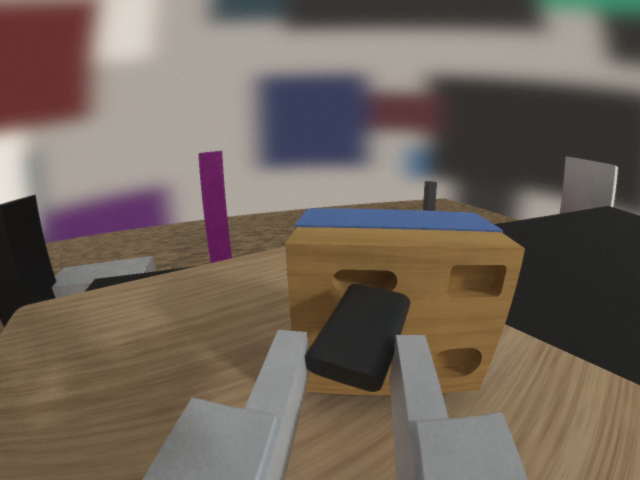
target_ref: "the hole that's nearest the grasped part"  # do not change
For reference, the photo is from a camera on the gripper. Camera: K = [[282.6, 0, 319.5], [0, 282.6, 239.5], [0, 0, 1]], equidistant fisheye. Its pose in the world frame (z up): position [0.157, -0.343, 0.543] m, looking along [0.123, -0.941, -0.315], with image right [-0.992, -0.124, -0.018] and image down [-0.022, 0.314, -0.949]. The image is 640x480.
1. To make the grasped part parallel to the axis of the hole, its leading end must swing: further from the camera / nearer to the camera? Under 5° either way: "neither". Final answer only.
further
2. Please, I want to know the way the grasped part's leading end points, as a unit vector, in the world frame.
[-0.33, -0.93, 0.18]
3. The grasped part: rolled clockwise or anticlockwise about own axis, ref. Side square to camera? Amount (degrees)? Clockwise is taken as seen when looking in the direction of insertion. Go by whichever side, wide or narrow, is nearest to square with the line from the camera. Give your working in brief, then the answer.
Across its leading end, its midline runs from (347, 290) to (410, 304)
Square to the camera, that would run from (348, 284) to (407, 310)
So it's rolled about 16° anticlockwise
=> anticlockwise, 16°
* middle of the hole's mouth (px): (365, 281)
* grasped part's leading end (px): (378, 297)
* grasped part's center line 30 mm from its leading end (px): (345, 364)
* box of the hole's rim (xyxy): [332, 269, 397, 292]
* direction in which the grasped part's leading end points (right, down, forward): [0.43, -0.46, 0.78]
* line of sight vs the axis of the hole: 27°
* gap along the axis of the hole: 6.6 mm
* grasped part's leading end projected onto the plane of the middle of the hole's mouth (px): (376, 288)
